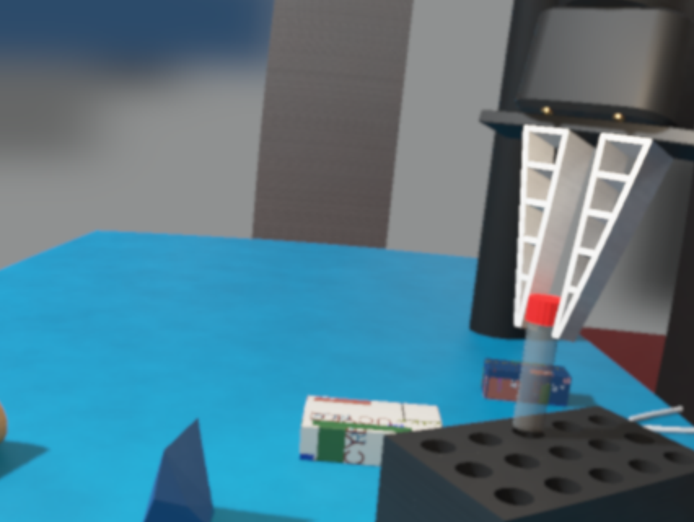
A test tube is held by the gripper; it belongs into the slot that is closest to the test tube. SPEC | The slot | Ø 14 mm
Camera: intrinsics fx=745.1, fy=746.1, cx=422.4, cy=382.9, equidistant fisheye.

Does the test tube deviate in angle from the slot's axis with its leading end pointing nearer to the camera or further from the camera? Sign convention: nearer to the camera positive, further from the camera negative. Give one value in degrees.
0

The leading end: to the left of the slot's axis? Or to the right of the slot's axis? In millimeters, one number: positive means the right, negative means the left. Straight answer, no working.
-0.5

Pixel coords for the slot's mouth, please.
(528, 432)

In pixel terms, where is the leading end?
(527, 427)

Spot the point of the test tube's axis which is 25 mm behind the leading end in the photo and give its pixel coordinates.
(537, 370)

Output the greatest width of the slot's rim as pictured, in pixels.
33 px

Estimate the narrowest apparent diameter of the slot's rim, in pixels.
11 px

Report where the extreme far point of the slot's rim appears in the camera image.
(529, 427)

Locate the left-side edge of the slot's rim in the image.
(511, 429)

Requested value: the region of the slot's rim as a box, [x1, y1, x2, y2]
[511, 426, 544, 438]

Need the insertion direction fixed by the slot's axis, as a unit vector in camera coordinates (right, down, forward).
[-0.11, 0.95, 0.30]

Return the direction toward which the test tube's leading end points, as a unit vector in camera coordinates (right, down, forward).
[-0.11, 0.95, 0.30]

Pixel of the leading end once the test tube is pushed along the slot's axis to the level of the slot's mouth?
(527, 432)

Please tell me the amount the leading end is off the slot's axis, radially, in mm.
0.5 mm
